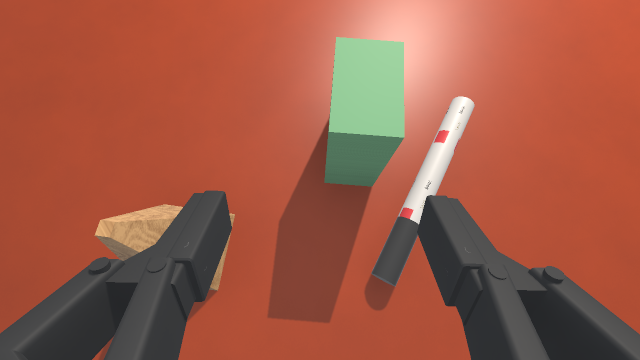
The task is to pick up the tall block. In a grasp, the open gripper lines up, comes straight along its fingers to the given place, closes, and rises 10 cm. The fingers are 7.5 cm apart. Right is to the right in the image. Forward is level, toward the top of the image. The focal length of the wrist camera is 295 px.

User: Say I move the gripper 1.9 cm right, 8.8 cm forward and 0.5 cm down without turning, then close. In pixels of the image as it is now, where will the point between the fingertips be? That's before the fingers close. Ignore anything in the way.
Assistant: (363, 39)

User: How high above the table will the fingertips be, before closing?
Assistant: 8.0 cm

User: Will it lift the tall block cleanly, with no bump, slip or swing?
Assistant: Yes.

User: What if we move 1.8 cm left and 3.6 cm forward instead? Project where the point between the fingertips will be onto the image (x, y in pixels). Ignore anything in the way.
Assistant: (283, 130)

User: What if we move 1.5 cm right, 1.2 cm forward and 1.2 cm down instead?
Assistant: (357, 190)
